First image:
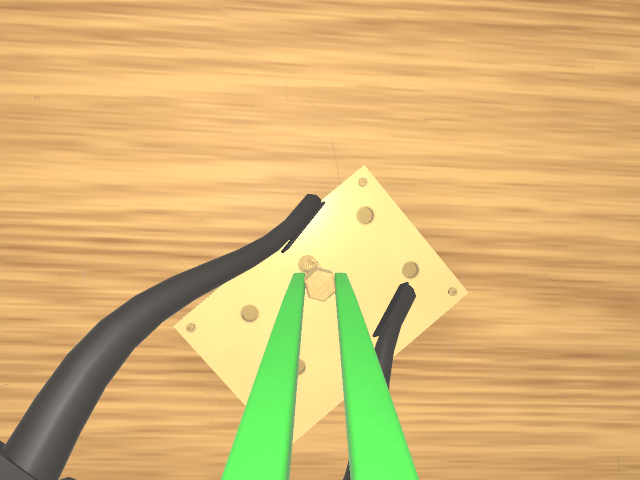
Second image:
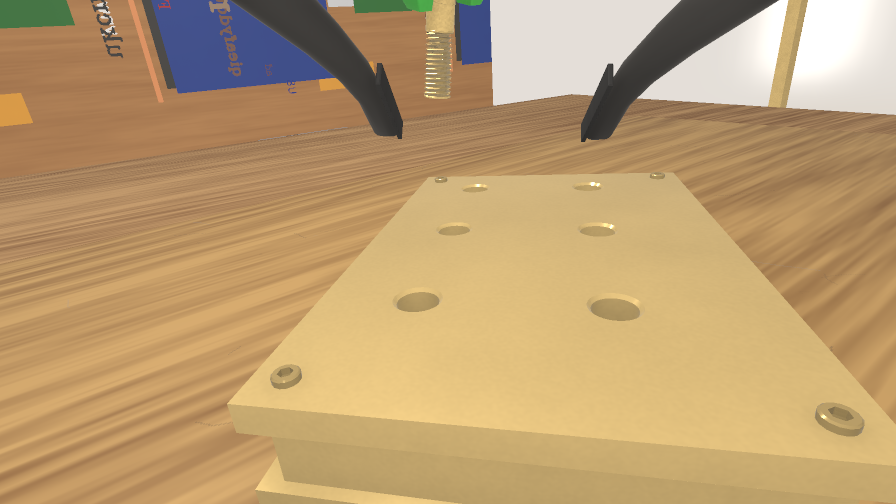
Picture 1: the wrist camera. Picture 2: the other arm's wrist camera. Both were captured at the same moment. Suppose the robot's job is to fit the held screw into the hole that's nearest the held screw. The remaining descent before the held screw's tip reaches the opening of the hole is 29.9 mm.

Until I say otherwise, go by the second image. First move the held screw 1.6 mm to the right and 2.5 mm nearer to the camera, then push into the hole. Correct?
No. Swing the held screw's tail end 7° to the left and 3° further from the camera, pivoting on its leading end. Then make that move, and slide it straight in.
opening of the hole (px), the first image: [307, 264]
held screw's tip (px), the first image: [311, 266]
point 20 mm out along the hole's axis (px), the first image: [309, 270]
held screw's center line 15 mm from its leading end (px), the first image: [316, 276]
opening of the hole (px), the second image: [454, 228]
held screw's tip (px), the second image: [437, 97]
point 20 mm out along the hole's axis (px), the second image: [448, 144]
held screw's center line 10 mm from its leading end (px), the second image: [439, 47]
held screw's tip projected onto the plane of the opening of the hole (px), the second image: [447, 225]
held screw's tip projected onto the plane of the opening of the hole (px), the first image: [308, 258]
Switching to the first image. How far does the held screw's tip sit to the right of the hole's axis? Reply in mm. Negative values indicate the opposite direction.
0.2
